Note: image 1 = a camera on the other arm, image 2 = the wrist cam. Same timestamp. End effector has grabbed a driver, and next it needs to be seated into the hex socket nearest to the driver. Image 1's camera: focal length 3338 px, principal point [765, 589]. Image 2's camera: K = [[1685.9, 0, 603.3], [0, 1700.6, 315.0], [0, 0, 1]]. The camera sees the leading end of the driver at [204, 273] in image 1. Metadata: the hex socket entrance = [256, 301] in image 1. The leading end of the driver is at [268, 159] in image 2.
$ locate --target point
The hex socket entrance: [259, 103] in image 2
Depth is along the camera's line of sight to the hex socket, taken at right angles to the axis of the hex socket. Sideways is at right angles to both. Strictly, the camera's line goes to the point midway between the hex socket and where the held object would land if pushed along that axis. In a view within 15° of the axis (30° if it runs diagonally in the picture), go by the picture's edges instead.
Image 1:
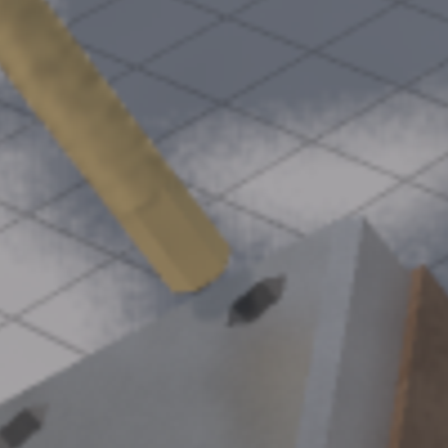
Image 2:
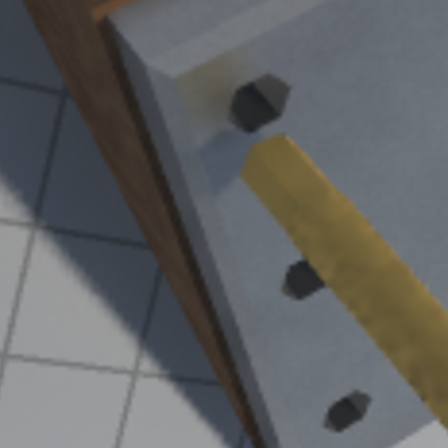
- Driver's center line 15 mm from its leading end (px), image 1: [107, 144]
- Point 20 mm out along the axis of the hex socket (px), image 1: [116, 133]
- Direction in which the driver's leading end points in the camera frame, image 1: [0.47, 0.69, 0.55]
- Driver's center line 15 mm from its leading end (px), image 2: [348, 253]
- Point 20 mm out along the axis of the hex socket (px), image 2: [368, 235]
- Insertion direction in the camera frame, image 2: [-0.59, -0.64, 0.49]
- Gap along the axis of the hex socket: 3.9 mm
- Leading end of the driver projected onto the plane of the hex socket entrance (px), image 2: [248, 134]
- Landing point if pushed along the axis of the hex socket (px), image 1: [230, 304]
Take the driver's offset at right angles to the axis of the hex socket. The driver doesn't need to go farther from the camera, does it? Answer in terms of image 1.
No, it doesn't.
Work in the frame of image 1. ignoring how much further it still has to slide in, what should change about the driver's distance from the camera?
make it closer
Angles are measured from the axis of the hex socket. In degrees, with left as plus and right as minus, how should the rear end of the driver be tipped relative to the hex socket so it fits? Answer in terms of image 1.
+3°
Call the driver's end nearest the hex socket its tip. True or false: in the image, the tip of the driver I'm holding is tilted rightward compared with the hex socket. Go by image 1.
False
